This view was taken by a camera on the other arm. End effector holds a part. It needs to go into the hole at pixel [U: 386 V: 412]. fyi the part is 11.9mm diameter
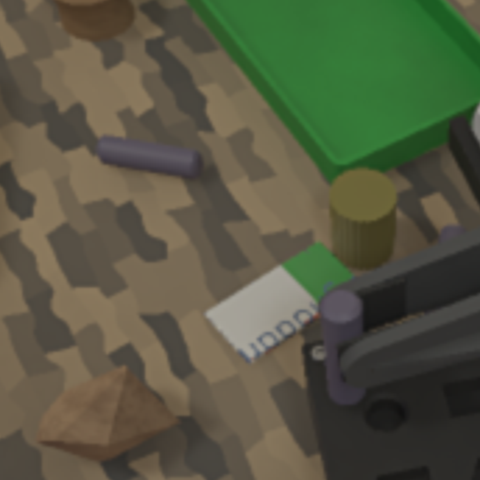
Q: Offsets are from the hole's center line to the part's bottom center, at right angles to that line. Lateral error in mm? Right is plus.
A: -12.6 mm
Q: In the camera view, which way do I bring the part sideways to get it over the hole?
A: To the right
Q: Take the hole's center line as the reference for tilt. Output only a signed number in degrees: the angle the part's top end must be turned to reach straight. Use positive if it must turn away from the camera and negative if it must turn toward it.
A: -5.7
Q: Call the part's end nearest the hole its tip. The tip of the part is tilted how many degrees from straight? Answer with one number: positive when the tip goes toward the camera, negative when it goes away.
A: +5.7°
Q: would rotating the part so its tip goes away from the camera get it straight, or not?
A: yes
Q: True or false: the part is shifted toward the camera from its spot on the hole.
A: False
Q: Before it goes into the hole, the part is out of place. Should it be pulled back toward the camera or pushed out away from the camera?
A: Pulled back
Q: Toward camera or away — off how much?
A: 5.6 mm away from the camera.
